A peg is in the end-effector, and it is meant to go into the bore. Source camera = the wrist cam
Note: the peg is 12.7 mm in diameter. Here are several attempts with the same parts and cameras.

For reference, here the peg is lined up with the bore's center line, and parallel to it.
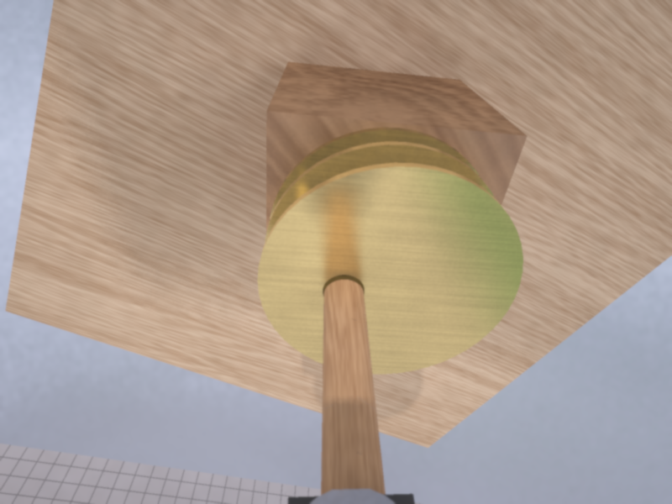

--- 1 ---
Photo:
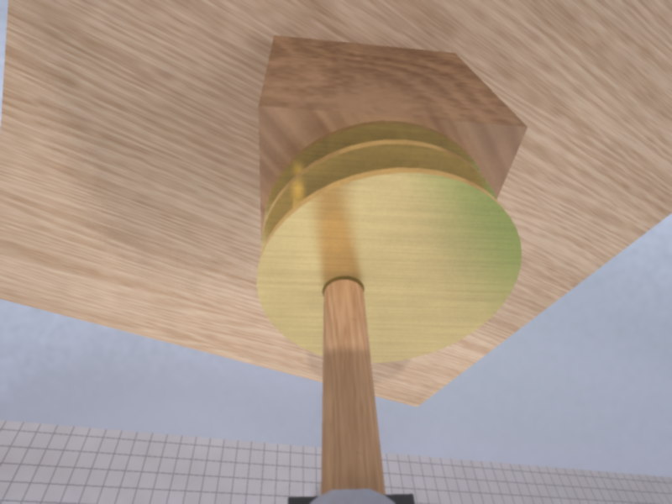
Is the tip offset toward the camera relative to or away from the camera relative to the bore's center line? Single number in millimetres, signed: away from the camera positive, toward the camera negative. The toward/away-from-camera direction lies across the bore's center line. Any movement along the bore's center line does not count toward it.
0
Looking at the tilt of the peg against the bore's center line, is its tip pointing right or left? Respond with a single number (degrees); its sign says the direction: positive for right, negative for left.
2
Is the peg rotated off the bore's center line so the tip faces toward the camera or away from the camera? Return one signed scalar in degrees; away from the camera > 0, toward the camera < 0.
6
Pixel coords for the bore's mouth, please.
[343, 291]
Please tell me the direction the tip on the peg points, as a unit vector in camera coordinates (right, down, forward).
[-0.02, -0.57, 0.82]

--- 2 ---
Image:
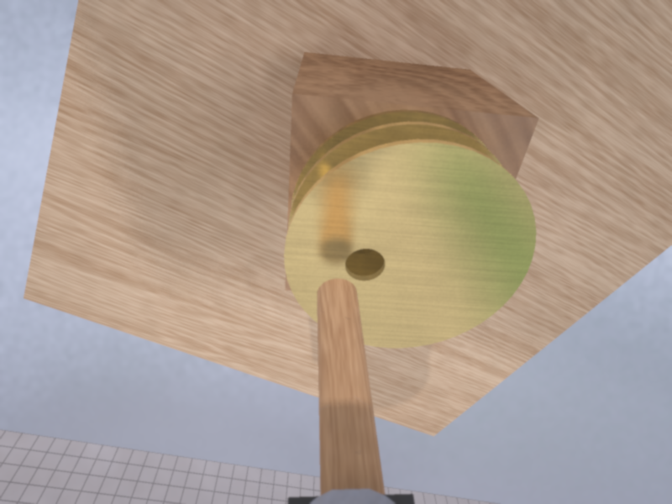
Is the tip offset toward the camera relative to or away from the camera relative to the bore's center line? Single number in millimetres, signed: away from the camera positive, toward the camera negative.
1
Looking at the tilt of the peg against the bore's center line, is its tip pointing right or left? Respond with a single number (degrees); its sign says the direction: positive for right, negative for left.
-2
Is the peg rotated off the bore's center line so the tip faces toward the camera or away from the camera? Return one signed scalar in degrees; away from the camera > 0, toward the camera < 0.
-1
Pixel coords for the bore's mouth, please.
[365, 265]
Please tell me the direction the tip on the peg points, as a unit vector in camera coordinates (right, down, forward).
[-0.05, -0.58, 0.82]

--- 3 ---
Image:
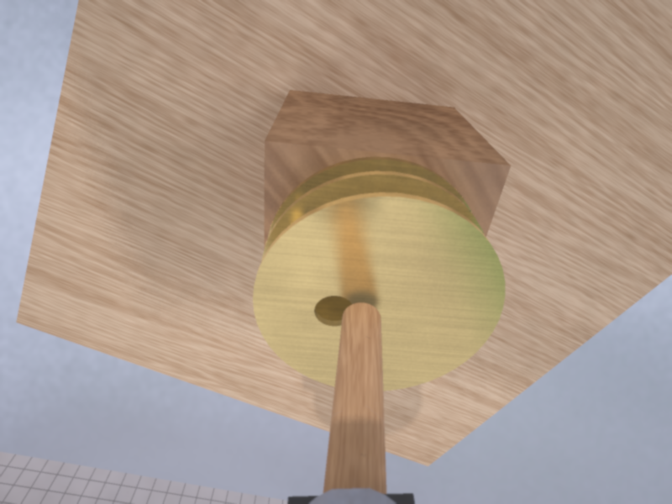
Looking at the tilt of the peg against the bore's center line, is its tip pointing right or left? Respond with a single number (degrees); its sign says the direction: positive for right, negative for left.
4
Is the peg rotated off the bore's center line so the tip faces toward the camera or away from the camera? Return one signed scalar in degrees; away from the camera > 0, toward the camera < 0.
6
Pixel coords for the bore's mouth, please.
[334, 311]
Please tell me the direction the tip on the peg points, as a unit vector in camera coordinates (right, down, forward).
[0.08, -0.45, 0.89]

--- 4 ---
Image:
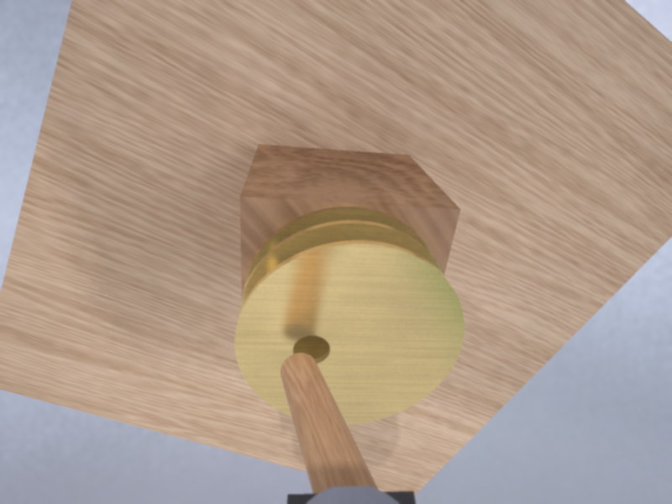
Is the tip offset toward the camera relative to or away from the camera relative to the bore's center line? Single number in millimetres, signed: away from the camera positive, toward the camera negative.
0
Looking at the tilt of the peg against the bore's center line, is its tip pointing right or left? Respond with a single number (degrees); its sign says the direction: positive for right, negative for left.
-10
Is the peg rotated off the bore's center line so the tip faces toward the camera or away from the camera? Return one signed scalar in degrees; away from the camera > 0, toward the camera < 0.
18
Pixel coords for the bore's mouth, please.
[311, 350]
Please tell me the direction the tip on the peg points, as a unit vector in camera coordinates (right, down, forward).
[-0.25, -0.16, 0.95]

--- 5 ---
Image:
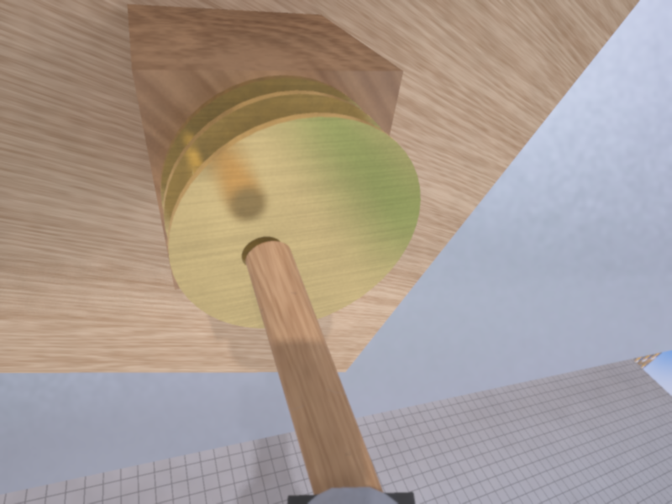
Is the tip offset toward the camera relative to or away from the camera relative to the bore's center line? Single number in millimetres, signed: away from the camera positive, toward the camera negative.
-11
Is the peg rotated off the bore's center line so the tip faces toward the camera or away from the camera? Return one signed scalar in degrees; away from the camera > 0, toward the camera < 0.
-10
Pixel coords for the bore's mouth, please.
[263, 253]
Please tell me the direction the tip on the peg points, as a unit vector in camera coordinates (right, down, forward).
[-0.35, -0.75, 0.56]

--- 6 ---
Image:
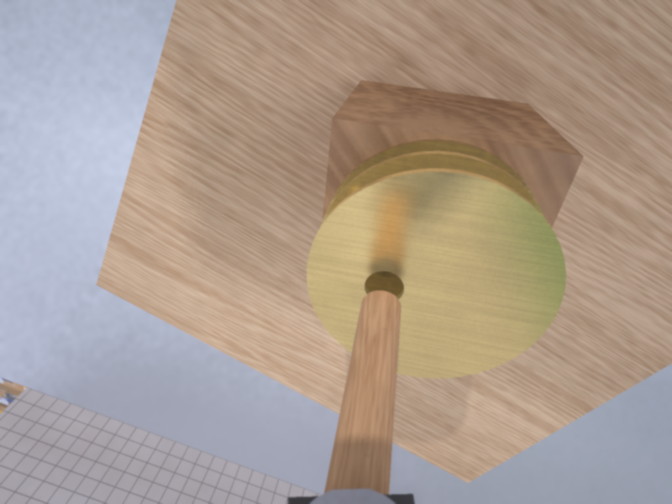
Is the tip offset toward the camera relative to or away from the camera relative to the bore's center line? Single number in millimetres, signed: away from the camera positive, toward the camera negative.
0
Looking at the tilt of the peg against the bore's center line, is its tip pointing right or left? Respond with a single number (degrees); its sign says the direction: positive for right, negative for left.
0
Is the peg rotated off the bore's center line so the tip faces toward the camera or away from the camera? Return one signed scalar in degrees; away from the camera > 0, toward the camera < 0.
0
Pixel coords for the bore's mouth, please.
[384, 287]
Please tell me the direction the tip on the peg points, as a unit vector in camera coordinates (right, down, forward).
[0.18, -0.52, 0.84]

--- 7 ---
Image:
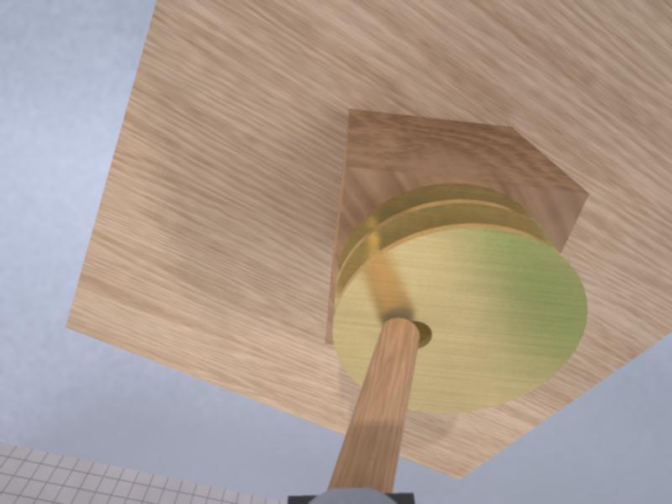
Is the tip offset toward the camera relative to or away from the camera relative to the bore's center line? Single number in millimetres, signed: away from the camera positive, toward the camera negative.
-5
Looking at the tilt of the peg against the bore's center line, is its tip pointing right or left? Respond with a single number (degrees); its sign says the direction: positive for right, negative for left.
12
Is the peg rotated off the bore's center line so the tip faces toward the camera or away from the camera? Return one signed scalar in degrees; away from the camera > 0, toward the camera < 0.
12
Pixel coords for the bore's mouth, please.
[412, 335]
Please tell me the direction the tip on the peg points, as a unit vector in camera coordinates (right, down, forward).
[0.28, -0.37, 0.89]
